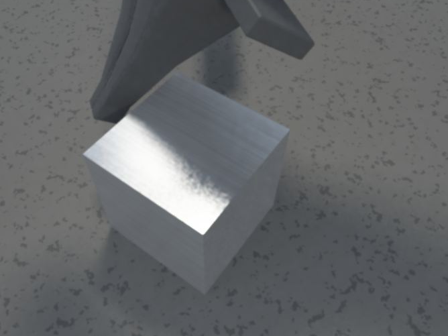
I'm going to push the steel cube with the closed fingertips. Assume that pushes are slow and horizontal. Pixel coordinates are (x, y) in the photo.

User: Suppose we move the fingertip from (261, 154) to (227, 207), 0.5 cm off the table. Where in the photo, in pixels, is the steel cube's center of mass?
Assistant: (190, 183)

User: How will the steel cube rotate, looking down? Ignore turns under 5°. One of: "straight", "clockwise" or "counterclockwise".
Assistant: clockwise
